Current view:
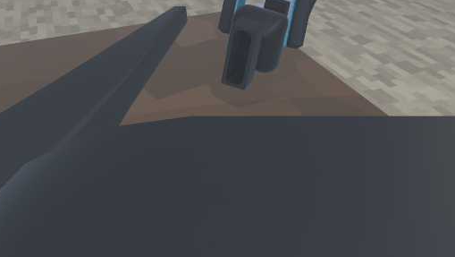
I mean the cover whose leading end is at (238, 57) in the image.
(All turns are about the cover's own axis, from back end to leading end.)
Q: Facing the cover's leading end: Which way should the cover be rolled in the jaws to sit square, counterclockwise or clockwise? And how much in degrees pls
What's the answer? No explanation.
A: Counterclockwise, 4°

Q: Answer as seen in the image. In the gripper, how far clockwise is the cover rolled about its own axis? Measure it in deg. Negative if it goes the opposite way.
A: 4

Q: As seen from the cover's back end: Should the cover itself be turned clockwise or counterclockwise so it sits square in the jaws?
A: Clockwise

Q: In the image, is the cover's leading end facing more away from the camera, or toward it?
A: Toward
